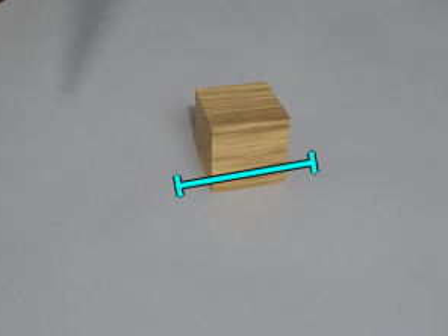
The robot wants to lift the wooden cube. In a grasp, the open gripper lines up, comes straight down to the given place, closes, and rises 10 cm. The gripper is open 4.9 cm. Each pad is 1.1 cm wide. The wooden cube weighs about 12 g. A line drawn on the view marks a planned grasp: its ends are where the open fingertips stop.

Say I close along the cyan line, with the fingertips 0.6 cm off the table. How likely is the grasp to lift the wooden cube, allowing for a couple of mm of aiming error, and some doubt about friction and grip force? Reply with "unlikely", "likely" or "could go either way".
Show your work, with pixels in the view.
Open fingertips: (178, 185) and (313, 162)
Way in: clear.
The fingers overlap it by 2.1 cm from their tips.
Width at the pads: 2.6 cm
Once gripped, the pads press on it head-on.
Weight: about 12 g
Center of mass: (239, 135), 1.2 cm horizontally from the middle of where it's gripped
The pads can hold that.
Answer: likely
